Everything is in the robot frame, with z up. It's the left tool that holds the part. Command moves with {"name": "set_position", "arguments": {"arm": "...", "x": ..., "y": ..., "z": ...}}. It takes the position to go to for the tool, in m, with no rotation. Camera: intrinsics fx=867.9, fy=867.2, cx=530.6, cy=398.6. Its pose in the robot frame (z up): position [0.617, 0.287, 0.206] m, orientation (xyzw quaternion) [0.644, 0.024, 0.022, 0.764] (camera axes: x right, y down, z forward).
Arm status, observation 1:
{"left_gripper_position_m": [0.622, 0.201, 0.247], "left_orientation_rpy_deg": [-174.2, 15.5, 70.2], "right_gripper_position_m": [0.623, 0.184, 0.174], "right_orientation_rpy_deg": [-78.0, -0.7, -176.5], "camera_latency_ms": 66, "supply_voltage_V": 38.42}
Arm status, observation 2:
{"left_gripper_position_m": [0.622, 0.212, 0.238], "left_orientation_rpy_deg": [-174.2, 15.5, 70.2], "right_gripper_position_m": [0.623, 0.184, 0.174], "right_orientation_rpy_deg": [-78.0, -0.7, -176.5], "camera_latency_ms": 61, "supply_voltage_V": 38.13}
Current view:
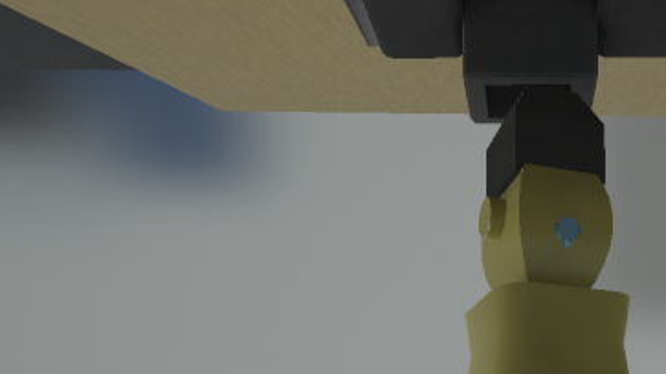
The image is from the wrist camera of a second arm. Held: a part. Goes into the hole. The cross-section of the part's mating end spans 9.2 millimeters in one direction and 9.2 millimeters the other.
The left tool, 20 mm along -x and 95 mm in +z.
{"name": "set_position", "arguments": {"arm": "left", "x": 0.602, "y": 0.212, "z": 0.333}}

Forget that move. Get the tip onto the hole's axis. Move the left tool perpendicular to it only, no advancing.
{"name": "set_position", "arguments": {"arm": "left", "x": 0.621, "y": 0.206, "z": 0.239}}
